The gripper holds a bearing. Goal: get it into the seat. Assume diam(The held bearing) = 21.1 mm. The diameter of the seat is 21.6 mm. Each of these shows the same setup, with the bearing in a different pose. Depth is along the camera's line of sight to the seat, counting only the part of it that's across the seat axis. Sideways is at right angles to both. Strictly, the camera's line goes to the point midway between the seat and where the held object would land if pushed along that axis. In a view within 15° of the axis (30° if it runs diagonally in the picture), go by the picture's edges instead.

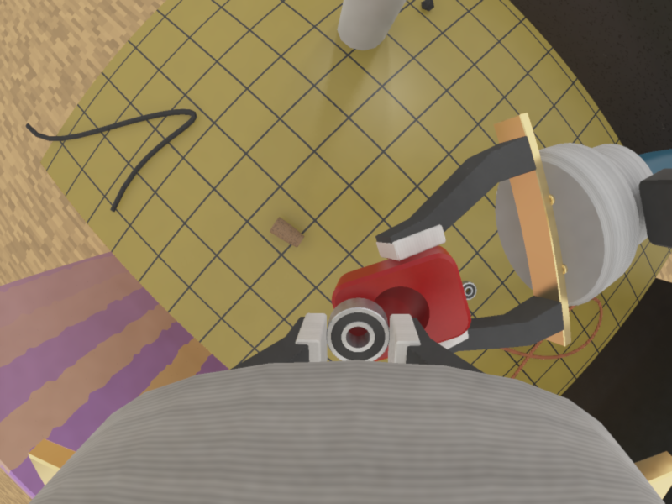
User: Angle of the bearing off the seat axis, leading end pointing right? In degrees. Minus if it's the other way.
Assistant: -4

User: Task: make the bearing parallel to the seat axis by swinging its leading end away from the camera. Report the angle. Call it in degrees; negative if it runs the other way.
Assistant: 0

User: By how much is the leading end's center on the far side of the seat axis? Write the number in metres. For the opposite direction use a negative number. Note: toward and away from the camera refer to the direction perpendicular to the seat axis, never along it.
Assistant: 0.004

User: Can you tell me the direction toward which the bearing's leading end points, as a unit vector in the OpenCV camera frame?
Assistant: [0.06, -0.21, 0.98]

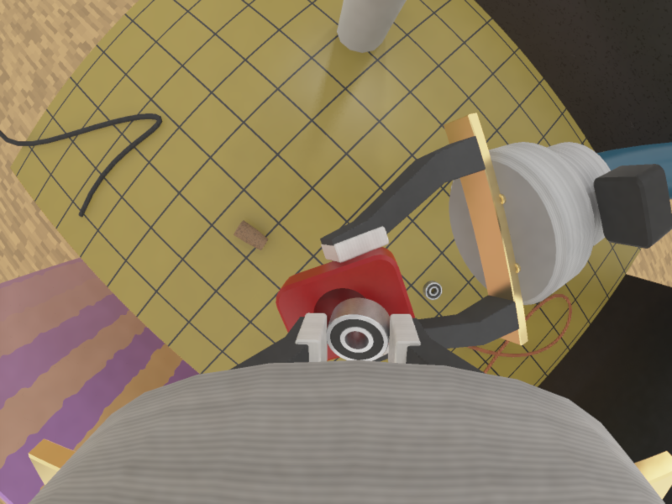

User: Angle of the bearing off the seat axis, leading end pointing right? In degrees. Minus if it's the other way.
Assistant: 7

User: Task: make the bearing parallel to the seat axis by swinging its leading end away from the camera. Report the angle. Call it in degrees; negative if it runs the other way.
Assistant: 16

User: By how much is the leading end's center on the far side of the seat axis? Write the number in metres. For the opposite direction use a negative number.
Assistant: 0.000

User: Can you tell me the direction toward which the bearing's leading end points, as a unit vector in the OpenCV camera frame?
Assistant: [0.20, -0.45, 0.87]

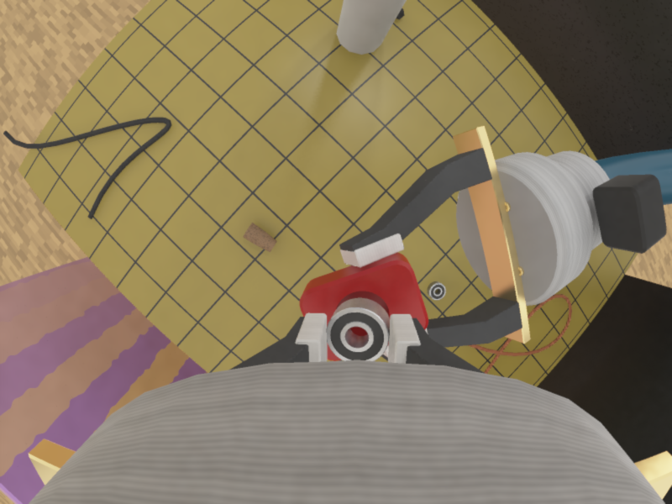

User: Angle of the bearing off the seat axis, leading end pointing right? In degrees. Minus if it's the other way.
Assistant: 8

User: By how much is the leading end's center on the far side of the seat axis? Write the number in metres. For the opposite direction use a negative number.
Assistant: -0.002

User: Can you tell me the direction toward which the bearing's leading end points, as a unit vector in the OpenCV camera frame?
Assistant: [0.20, -0.21, 0.96]

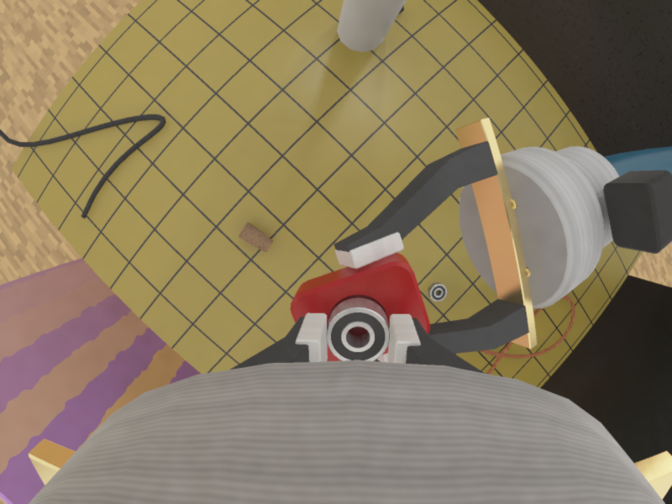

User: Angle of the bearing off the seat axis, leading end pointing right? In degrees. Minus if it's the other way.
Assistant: 0

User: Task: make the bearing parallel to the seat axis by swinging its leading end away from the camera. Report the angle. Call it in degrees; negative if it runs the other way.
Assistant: 0

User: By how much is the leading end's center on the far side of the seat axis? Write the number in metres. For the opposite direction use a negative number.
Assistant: 0.000

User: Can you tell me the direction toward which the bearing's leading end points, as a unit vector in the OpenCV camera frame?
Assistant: [0.06, -0.21, 0.98]

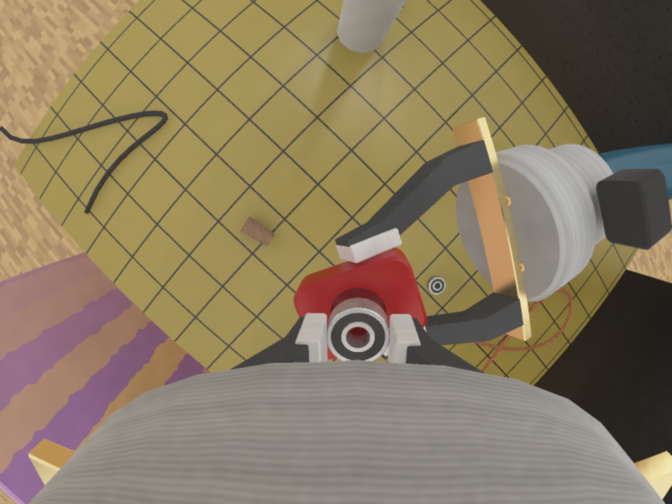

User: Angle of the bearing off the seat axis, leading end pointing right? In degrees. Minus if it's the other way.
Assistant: 0

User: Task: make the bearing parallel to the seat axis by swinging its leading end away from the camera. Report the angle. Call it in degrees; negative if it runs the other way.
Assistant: 0

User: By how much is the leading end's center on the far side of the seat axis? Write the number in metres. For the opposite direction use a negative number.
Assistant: 0.000

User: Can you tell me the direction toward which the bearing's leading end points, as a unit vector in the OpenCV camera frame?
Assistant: [0.06, -0.22, 0.97]

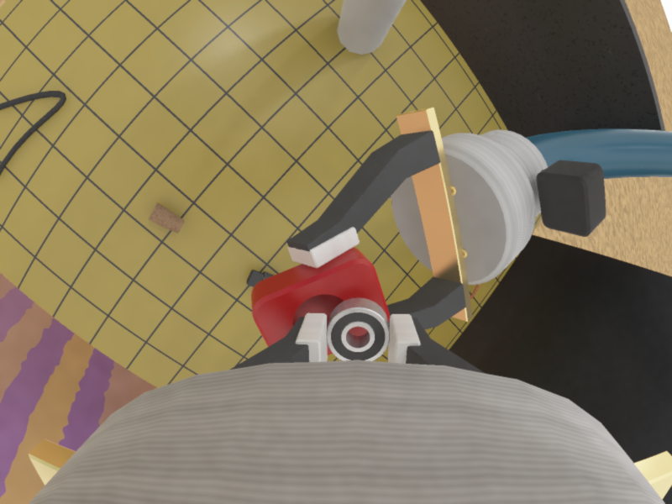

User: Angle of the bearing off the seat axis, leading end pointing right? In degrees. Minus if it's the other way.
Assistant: 13

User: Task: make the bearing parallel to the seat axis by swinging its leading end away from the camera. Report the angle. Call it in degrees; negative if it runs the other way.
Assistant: -13

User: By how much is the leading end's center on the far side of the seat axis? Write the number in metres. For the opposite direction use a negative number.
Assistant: 0.005

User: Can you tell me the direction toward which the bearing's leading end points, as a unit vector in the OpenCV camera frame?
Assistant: [0.06, -0.21, 0.98]
